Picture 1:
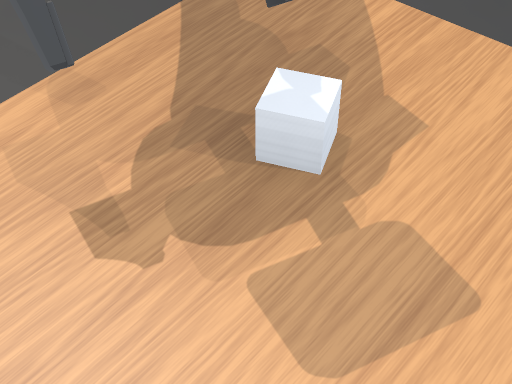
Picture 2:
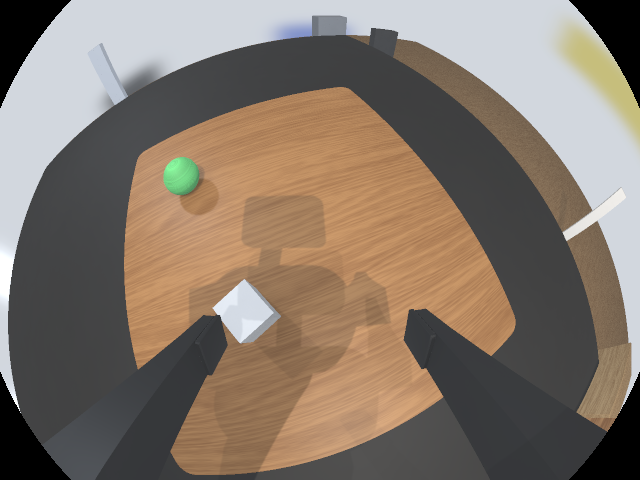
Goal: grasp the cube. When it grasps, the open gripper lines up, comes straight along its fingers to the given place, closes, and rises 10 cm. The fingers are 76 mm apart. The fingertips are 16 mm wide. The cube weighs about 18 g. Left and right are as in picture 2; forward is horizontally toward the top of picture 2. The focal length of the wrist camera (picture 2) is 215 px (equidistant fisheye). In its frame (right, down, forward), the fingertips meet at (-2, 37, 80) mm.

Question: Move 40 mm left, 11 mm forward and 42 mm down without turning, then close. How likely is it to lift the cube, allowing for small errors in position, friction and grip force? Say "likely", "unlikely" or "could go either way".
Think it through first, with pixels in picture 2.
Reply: Open fingertips: (197, 308) and (312, 312)
Their height above the table: 19 mm
Way in: clear.
The fingers overlap it by 16 mm from their tips.
Width at the pads: 38 mm
Once gripped, the pads press on it head-on.
Weight: about 18 g
Center of mass: (248, 313)
The pads can hold that.
Answer: likely

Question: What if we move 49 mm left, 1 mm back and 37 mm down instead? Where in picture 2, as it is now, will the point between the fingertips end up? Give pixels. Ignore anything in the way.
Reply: (232, 328)

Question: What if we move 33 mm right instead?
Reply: (394, 329)

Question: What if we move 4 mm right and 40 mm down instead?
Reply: (321, 332)
